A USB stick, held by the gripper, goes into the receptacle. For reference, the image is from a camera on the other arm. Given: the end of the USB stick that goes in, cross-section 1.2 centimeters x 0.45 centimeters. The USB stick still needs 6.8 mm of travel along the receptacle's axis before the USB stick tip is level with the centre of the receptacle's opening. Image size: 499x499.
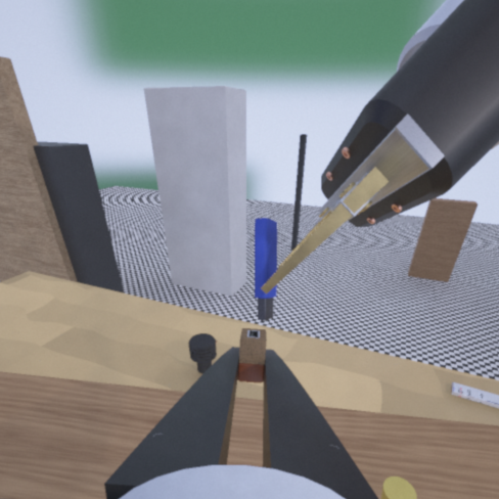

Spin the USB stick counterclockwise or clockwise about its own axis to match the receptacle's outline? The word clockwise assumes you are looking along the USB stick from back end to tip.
Counterclockwise
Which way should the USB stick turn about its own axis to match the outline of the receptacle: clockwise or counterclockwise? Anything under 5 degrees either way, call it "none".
Counterclockwise
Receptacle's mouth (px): [253, 333]
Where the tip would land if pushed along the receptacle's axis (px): [264, 330]
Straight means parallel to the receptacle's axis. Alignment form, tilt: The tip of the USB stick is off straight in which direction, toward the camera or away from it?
The tip is off straight by 5° toward the camera.
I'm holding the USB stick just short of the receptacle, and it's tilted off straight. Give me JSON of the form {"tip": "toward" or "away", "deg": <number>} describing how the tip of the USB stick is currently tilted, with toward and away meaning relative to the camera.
{"tip": "toward", "deg": 5}
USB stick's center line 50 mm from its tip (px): [266, 225]
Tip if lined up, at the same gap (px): [254, 321]
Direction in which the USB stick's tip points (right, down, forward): [0.00, 0.99, 0.16]
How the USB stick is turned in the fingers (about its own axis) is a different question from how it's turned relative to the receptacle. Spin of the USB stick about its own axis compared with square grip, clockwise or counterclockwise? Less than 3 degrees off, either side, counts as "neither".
Clockwise
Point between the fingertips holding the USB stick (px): [263, 290]
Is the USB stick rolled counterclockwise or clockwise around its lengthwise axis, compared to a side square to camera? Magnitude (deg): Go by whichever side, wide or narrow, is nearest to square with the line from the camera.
Clockwise, 24 degrees
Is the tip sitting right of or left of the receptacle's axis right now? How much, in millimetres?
Right, 5.9 mm
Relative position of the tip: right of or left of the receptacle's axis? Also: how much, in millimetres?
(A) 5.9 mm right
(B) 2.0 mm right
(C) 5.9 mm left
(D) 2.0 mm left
A
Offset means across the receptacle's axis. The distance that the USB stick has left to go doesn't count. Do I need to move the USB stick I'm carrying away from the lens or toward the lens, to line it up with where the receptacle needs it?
I need to move it toward the lens.
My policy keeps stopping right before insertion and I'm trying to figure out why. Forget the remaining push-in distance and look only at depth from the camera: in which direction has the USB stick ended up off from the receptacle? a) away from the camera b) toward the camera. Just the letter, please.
a
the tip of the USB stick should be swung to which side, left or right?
left
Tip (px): [265, 319]
